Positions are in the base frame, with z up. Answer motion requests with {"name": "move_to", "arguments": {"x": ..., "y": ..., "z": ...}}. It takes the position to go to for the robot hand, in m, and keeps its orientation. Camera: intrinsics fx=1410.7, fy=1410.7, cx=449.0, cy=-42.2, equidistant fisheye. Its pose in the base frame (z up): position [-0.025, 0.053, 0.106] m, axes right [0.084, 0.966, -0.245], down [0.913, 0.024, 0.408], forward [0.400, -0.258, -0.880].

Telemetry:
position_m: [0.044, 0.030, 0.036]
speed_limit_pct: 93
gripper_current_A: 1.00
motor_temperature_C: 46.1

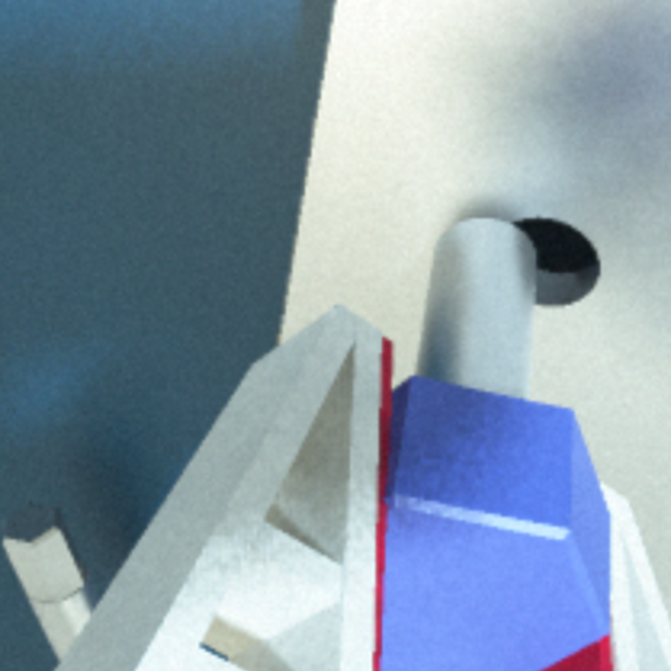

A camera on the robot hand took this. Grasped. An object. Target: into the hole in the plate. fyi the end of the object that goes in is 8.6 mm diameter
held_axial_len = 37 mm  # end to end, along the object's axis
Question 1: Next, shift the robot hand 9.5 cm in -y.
{"name": "move_to", "arguments": {"x": 0.044, "y": -0.065, "z": 0.036}}
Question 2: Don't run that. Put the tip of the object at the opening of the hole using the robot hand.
{"name": "move_to", "arguments": {"x": 0.045, "y": 0.035, "z": 0.035}}
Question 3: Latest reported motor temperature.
46.1 C
